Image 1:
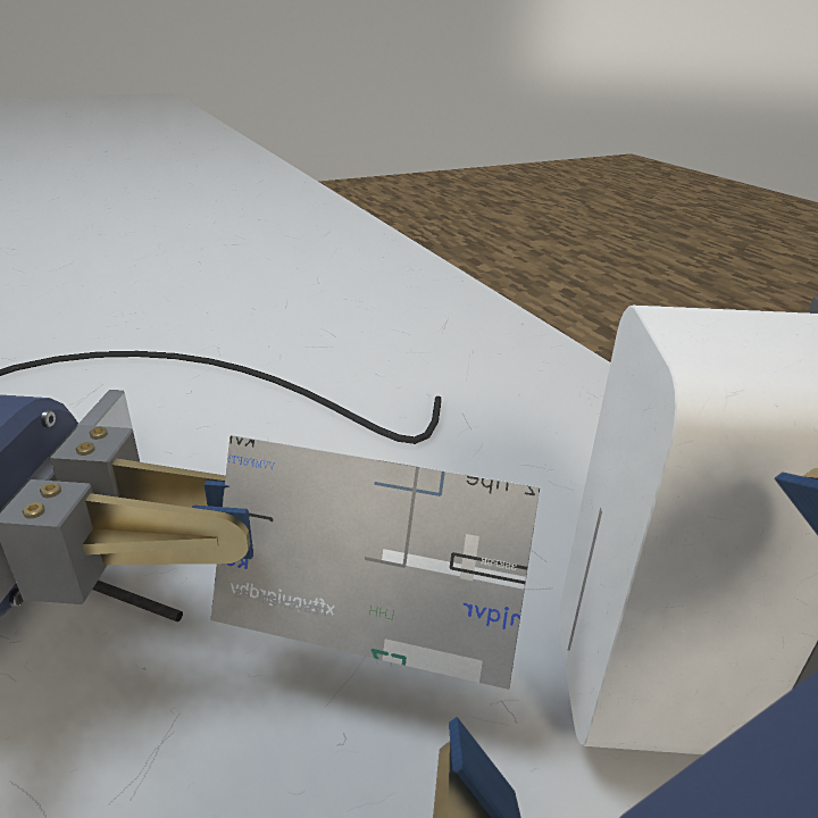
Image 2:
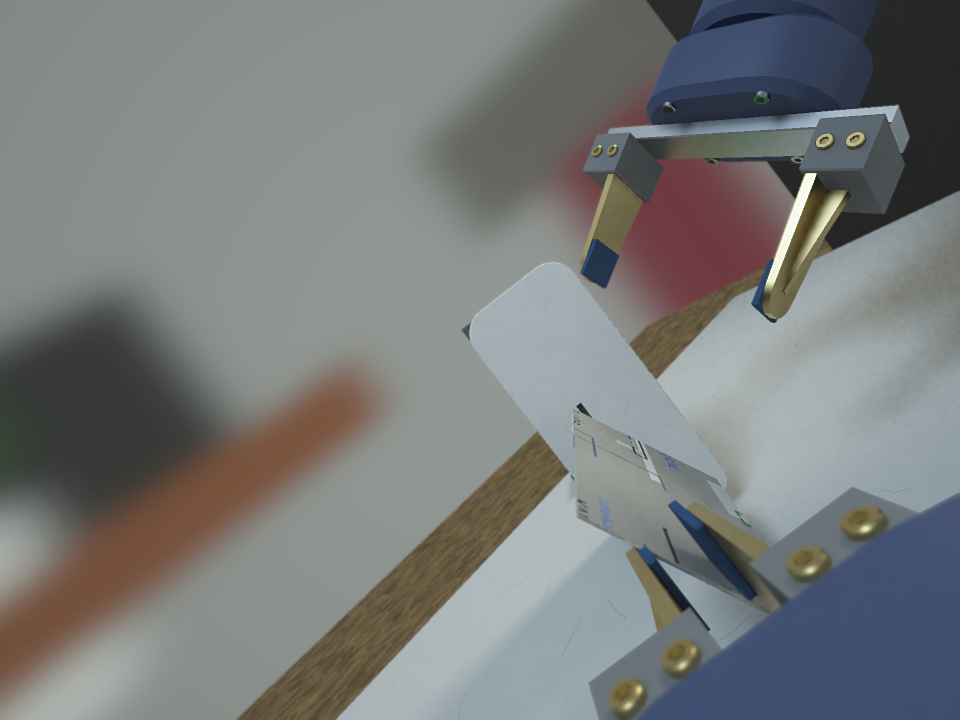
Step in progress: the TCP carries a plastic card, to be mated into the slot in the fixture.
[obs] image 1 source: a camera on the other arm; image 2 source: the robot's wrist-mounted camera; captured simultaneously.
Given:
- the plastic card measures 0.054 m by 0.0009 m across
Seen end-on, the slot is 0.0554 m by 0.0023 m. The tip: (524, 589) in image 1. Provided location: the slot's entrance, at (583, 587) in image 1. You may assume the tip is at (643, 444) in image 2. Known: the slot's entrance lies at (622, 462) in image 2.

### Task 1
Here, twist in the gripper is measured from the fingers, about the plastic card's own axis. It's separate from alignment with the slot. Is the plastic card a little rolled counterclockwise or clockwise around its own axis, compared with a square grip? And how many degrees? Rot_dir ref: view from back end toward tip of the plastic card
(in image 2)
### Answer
Counterclockwise, 27°

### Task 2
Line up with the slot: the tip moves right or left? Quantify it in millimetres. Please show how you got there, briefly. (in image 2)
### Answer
Tip at (643, 444), slot at (622, 462)
Gap along the axis ≈ 17.4 mm
Pushed straight in, it lands at (629, 435)
Its miss has a component of 6.9 px right
Scale that way ≈ 2.65 px/mm
Offset = 6.9 / 2.65 = 2.6 mm
Final answer: Left, 2.6 mm

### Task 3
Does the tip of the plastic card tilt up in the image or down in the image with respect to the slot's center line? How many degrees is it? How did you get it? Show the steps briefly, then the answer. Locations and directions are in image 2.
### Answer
Tip at (643, 444)
50 mm back along its center line: (670, 503)
If it were straight, that would be at (700, 481)
The difference has a component of 22.7 px down in the image
At about 3.87 px/mm, that's 22.7 / 3.87 = 5.9 mm
Its back end leans asin(5.9 / 50) = 7° that way, so its tip points up in the image
Final answer: Up, 7°

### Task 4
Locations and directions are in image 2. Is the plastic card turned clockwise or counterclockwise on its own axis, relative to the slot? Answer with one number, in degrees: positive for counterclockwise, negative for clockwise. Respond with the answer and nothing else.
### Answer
27

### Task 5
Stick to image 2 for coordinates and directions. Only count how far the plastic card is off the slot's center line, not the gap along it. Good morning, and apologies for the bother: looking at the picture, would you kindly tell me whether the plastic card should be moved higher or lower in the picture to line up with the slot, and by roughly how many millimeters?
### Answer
Lower, by 10.1 mm
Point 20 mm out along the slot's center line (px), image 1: (509, 582)
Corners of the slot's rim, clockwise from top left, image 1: (600, 506), (602, 512), (568, 656), (567, 650)
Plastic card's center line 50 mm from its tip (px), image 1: (340, 552)
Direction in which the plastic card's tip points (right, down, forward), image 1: [0.97, 0.15, -0.20]
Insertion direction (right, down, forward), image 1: [1.00, 0.05, -0.04]
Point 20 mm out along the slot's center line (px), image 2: (637, 475)
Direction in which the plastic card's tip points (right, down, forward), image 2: [0.15, -0.15, 0.98]
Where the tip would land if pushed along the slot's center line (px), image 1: (592, 594)

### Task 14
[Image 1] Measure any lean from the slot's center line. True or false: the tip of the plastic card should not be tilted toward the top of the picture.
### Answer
False

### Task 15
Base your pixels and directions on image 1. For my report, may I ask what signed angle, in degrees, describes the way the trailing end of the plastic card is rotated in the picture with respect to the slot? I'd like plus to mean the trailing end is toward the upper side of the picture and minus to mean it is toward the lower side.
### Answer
+8°

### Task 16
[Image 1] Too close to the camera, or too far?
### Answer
Too close.

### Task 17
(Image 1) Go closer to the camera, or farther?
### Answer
Farther.

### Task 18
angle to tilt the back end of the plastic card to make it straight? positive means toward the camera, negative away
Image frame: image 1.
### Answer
+8°

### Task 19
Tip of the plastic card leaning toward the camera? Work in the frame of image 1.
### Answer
Yes
